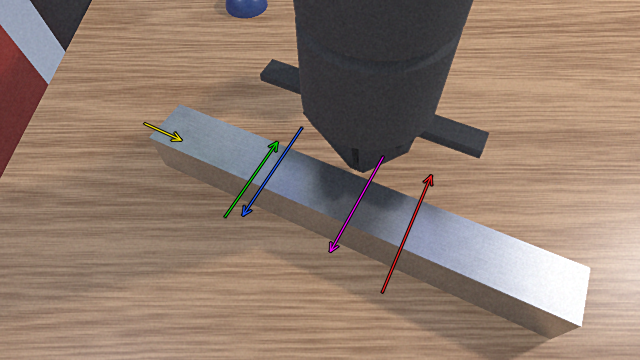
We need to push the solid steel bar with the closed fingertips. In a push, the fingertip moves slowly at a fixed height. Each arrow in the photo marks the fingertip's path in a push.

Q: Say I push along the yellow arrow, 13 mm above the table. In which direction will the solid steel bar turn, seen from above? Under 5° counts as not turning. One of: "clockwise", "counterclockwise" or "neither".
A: neither
